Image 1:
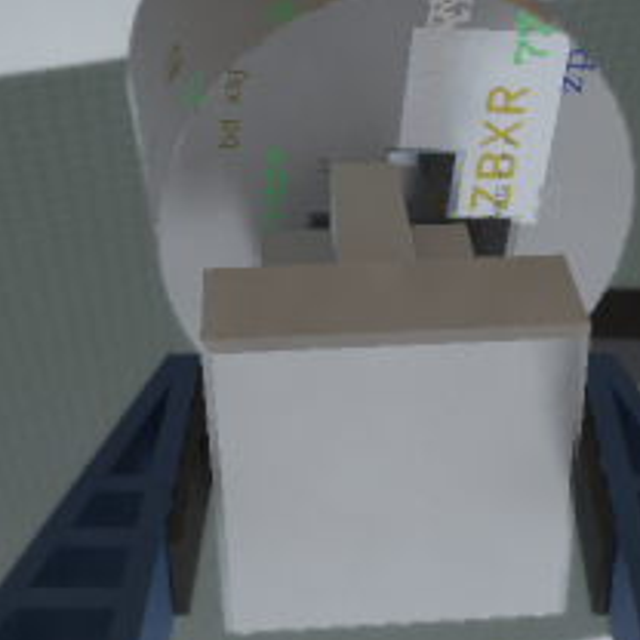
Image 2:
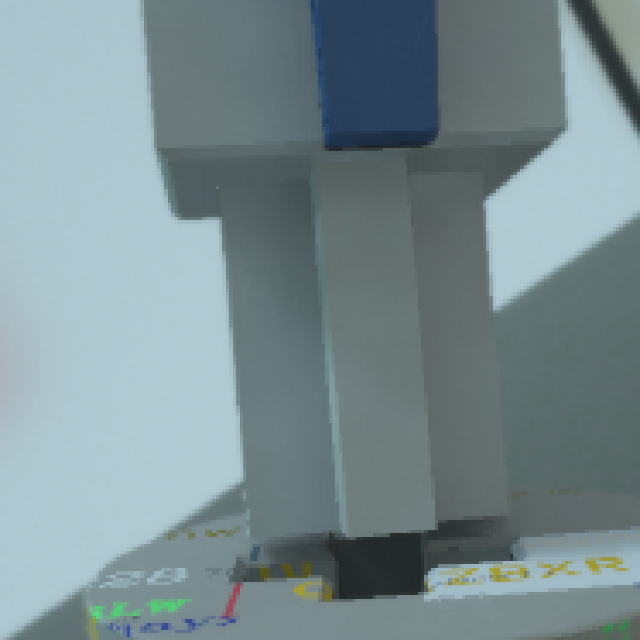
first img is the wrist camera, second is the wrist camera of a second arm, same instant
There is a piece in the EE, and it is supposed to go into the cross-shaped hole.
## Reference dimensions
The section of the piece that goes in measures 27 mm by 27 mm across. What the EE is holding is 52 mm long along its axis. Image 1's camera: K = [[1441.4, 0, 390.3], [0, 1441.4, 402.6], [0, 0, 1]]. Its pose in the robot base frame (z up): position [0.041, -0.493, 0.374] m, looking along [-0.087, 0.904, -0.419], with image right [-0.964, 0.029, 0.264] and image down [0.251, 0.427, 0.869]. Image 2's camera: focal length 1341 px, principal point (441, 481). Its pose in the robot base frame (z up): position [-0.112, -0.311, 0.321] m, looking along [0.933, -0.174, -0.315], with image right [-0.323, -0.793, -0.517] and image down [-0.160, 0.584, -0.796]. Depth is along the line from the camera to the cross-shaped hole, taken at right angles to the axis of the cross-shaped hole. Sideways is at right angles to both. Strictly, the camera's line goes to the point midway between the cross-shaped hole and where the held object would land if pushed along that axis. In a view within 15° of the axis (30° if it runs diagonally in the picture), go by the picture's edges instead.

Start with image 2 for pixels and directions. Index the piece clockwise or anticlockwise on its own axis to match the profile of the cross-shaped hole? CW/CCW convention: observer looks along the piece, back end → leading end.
Clockwise
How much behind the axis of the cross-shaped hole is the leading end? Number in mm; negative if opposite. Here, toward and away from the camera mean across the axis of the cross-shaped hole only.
7
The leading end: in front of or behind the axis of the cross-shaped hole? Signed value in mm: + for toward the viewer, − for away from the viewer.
-7
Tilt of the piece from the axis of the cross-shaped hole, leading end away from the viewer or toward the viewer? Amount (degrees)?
8 deg toward
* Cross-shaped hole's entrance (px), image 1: (411, 249)
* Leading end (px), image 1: (364, 256)
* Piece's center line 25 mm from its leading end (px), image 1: (378, 356)
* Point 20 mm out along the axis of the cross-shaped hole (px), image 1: (448, 324)
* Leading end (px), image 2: (376, 523)
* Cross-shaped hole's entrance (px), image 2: (378, 557)
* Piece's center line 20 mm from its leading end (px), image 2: (360, 334)
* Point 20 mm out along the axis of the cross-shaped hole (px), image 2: (363, 360)
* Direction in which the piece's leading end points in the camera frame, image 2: [0.08, 1.00, 0.06]
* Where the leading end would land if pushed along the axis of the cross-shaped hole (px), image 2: (378, 541)
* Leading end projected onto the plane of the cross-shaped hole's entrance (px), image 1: (361, 249)
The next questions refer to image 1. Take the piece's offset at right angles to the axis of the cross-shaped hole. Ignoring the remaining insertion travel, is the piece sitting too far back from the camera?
No.
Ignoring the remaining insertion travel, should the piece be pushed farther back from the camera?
Yes.
